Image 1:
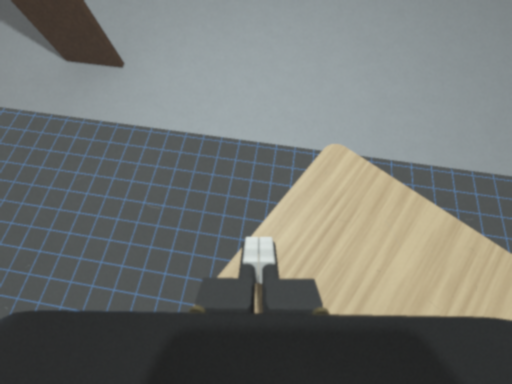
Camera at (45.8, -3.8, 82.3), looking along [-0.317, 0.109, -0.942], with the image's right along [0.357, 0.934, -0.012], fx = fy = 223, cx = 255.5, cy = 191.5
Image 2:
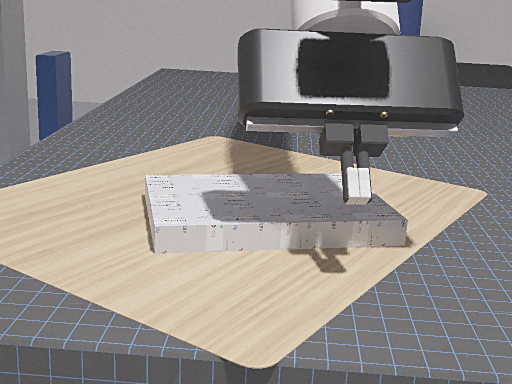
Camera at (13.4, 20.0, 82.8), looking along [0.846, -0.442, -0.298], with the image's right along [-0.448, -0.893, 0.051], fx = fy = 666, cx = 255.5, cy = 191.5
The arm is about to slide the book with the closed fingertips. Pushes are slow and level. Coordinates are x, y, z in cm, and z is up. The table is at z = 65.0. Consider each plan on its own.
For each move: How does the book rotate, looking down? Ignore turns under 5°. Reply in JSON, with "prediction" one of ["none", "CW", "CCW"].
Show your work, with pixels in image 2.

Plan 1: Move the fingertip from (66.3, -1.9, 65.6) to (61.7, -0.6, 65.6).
Center of mass: (266, 207)
Path: (199, 182) to (205, 198)
Looking along the push, its line passes 4.4 cm right of the center of mass.
Pushing on the right turns it counterclockwise.
Answer: {"prediction": "CCW"}

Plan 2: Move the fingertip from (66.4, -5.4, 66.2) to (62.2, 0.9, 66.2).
Center of mass: (266, 207)
Path: (234, 171) to (187, 191)
Looking along the push, its line passes 6.9 cm right of the center of mass.
Pushing on the right turns it counterclockwise.
Answer: {"prediction": "CCW"}

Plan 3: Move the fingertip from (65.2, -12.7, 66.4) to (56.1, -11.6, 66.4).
Center of mass: (266, 207)
Path: (310, 168) to (355, 197)
Looking along the push, its line passes 7.9 cm left of the center of mass.
Pushing on the left turns it clockwise.
Answer: {"prediction": "CW"}

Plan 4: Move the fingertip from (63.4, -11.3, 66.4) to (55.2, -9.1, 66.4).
Center of mass: (266, 207)
Path: (307, 173) to (336, 203)
Looking along the push, its line passes 5.7 cm left of the center of mass.
Pushing on the left turns it clockwise.
Answer: {"prediction": "CW"}

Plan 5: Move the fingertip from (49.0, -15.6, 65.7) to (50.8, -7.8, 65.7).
Center of mass: (266, 207)
Path: (451, 227) to (353, 231)
Looking along the push, its line passes 5.0 cm left of the center of mass.
Pushing on the left turns it clockwise.
Answer: {"prediction": "CW"}
